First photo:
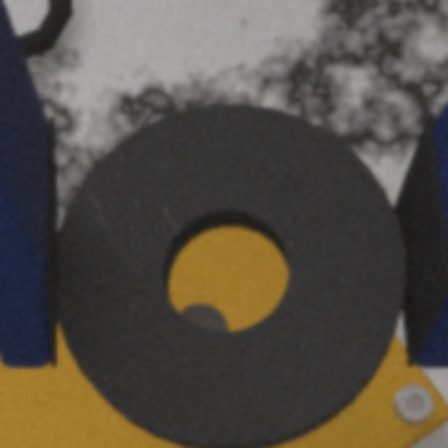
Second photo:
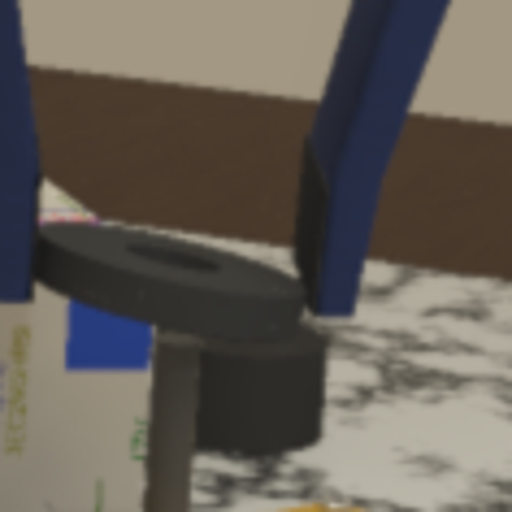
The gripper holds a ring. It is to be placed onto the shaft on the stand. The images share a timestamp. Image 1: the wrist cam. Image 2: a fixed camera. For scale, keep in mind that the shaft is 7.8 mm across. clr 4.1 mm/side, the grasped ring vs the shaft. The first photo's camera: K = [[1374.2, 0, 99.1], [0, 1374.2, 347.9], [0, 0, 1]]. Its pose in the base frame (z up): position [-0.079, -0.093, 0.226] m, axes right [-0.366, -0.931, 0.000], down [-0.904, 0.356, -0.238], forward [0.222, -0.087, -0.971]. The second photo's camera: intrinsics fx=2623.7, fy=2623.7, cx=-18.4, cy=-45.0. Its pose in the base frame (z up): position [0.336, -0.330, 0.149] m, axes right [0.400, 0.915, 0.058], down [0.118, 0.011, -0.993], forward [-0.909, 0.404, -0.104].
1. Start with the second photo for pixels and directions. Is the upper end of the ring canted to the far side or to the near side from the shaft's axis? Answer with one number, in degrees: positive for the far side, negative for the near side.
3

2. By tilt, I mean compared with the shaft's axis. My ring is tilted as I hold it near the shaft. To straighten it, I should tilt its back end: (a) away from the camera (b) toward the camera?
b

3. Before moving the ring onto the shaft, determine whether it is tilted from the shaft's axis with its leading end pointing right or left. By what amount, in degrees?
9° left

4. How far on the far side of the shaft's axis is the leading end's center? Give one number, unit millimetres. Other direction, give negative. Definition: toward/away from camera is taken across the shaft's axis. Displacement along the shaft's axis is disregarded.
-4.8

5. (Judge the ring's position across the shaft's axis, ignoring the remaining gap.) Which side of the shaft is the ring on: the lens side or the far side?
the lens side
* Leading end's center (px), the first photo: [229, 284]
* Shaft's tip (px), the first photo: [200, 330]
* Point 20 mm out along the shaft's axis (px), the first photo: [212, 289]
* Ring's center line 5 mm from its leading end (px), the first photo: [226, 275]
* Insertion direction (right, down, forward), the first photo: [0.00, 0.24, 0.97]
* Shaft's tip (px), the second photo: [177, 338]
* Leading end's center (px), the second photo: [163, 301]
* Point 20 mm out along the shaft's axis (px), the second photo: [185, 220]
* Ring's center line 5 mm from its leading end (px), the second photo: [169, 272]
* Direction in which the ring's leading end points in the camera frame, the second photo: [-0.21, 0.98, 0.06]
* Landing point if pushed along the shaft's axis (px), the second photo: [160, 344]
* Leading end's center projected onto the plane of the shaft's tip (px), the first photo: [224, 299]

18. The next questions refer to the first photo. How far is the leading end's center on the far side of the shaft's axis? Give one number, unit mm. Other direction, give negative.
5.3

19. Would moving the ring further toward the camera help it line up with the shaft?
Yes

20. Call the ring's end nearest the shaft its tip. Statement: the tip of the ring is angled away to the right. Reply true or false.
true

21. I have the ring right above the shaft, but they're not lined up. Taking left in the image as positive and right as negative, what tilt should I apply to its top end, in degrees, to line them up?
-8°
